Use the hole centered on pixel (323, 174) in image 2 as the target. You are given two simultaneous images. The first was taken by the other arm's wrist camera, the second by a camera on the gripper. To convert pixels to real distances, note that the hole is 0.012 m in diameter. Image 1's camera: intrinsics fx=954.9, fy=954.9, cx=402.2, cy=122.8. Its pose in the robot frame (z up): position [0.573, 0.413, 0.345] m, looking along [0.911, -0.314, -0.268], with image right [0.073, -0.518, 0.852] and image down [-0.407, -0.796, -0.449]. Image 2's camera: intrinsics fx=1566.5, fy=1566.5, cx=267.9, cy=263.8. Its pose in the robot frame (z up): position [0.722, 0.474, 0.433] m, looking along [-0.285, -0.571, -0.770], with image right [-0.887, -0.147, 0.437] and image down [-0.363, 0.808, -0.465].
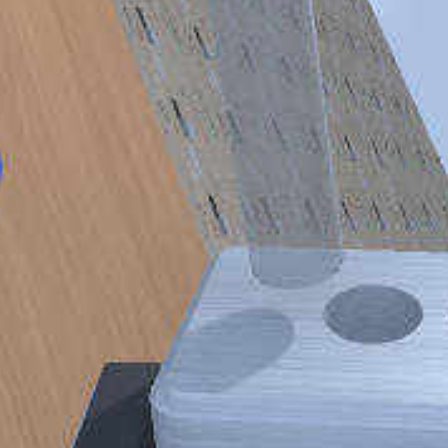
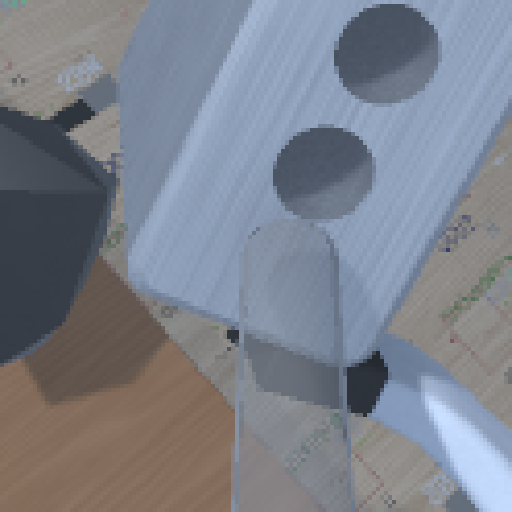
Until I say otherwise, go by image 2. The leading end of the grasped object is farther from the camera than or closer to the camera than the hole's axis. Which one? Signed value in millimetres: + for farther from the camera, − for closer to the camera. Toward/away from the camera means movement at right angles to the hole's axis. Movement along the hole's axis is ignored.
6
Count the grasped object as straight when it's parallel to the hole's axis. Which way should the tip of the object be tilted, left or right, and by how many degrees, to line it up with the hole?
Left, 7 degrees
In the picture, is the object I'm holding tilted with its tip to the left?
No
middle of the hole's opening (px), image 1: [373, 313]
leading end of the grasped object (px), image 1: [299, 268]
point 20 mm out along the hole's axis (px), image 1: [372, 163]
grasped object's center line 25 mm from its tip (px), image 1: [269, 67]
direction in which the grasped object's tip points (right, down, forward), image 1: [0.09, 0.94, 0.34]
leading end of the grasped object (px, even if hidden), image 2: [289, 256]
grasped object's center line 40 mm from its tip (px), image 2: [292, 470]
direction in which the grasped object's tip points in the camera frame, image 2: [0.00, -0.50, 0.87]
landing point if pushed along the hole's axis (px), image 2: [284, 235]
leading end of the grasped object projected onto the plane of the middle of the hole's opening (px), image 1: [300, 306]
